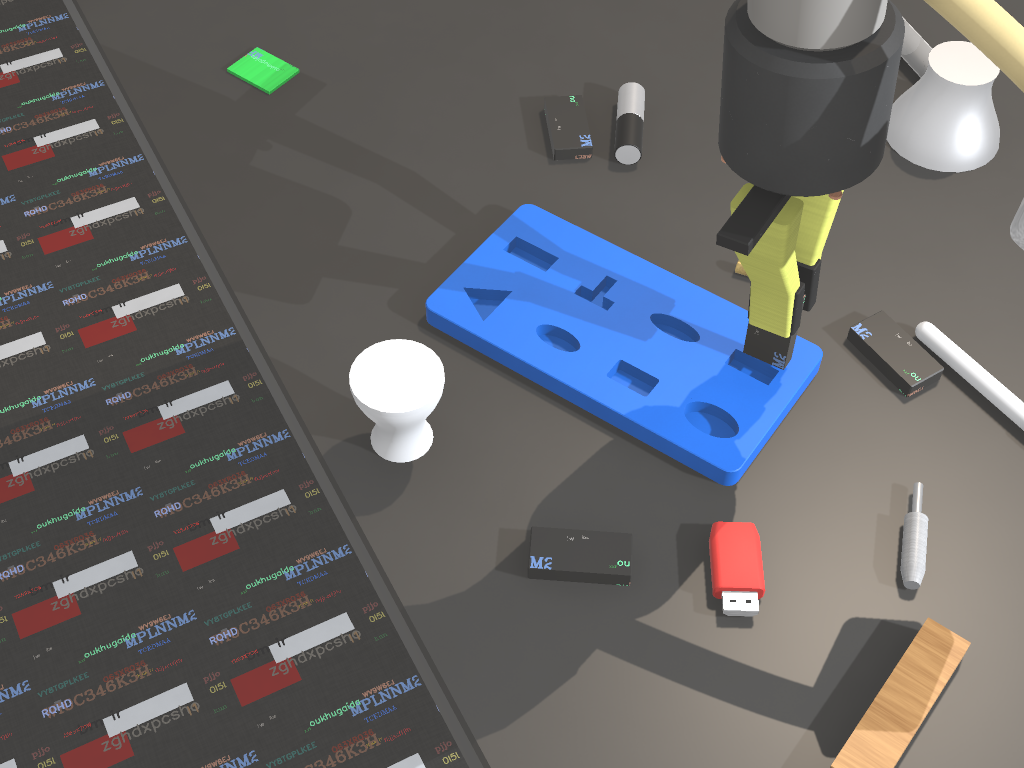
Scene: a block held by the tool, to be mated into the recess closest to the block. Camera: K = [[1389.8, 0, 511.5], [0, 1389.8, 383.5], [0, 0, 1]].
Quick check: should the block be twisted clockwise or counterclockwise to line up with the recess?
clockwise
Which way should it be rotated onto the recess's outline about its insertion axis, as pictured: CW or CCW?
CW
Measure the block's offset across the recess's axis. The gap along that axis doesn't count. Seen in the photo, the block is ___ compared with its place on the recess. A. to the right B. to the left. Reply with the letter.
A
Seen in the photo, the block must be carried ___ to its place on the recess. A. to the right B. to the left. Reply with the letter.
B
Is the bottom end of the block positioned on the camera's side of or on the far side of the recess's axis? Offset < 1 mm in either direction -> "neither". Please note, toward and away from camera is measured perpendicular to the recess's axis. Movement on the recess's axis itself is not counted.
far side
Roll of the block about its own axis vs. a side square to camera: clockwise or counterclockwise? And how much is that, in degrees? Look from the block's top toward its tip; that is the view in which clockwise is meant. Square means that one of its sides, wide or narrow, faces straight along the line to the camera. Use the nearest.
clockwise, 17°
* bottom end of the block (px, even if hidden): [766, 356]
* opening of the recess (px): [751, 366]
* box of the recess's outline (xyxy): [724, 348, 779, 385]
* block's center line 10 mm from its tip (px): [770, 341]
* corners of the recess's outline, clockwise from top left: [735, 348], [779, 370], [768, 385], [724, 363]
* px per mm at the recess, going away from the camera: 1.7
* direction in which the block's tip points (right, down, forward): [0.00, 0.66, 0.76]
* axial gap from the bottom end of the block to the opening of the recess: 3.5 mm
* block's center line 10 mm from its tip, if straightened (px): [770, 342]
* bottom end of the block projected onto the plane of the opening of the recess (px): [765, 361]
